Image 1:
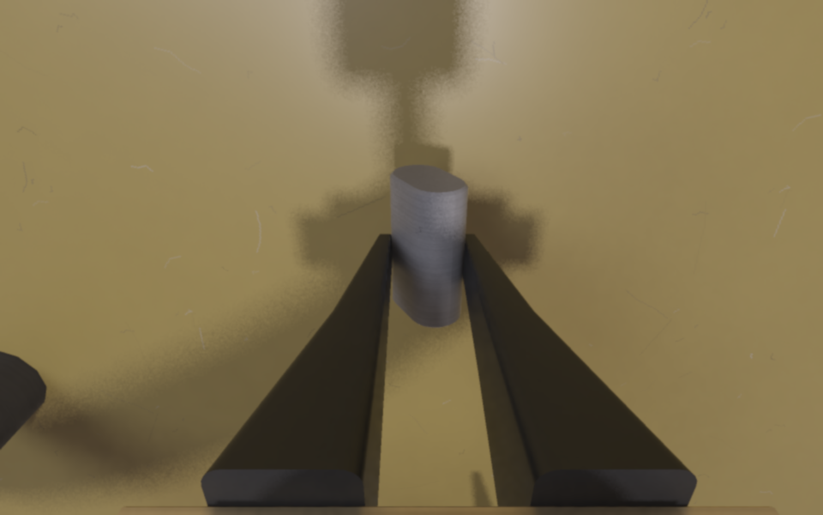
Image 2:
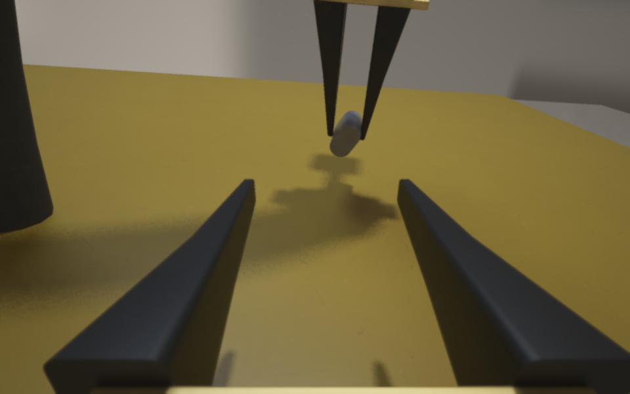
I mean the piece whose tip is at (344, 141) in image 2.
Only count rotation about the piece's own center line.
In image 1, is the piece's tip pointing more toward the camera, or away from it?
away
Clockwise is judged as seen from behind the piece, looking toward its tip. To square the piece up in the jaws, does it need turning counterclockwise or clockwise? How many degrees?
clockwise, 31 degrees
